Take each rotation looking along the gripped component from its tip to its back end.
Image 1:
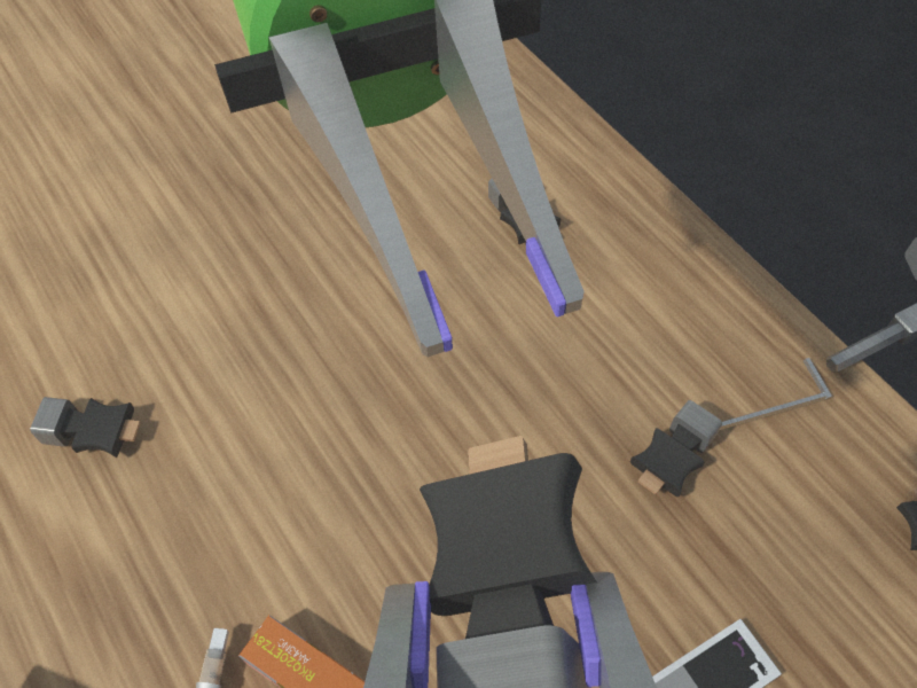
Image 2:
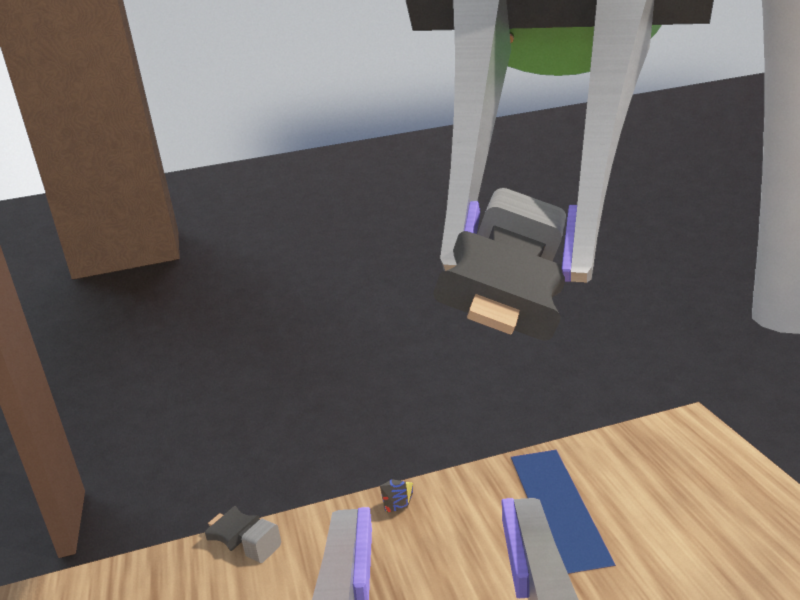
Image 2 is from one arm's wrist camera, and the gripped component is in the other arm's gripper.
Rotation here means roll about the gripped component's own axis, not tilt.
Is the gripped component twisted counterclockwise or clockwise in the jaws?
clockwise
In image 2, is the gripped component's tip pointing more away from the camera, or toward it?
toward
